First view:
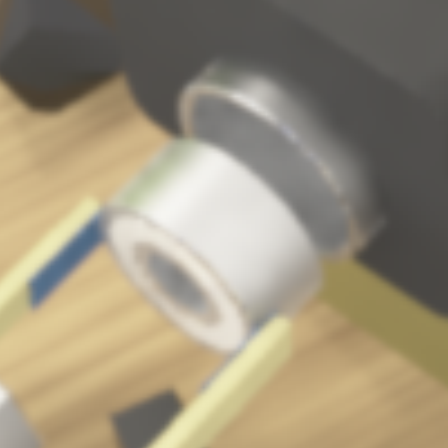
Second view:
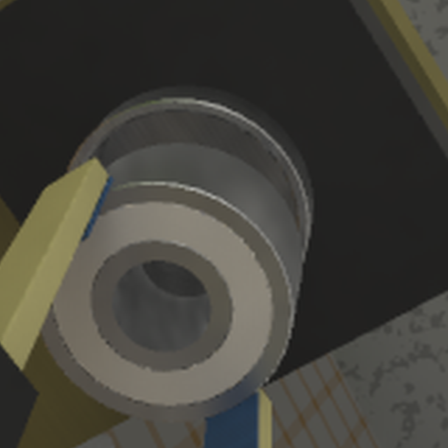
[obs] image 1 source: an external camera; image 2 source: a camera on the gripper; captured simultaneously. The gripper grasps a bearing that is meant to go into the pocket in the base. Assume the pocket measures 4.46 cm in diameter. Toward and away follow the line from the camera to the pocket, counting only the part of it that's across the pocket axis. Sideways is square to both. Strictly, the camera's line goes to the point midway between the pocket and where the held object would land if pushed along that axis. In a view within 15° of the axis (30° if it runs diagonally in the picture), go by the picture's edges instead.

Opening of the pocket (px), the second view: [183, 221]

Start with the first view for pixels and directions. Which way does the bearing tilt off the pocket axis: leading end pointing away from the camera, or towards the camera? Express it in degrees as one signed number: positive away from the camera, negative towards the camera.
-0.2

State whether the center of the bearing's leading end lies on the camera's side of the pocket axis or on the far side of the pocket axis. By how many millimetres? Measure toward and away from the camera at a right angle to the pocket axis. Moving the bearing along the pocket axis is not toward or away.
Camera's side, 2.2 mm

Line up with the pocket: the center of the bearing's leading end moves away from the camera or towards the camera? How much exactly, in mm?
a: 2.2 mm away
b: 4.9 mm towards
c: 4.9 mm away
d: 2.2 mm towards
a
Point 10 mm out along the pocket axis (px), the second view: [173, 241]
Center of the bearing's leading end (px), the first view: [241, 217]
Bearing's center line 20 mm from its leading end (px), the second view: [162, 305]

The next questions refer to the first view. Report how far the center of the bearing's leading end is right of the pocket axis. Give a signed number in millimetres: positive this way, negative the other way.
+2.3

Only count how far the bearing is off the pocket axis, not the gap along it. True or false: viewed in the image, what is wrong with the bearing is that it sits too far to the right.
True
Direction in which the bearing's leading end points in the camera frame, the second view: [0.09, -0.25, 0.96]
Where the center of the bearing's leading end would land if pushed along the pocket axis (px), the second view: [195, 231]
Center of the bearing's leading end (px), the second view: [184, 255]
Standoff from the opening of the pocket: 11.6 mm
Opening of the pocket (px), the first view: [267, 175]
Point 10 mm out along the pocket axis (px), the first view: [236, 207]
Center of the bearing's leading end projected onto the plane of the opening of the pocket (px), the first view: [277, 180]
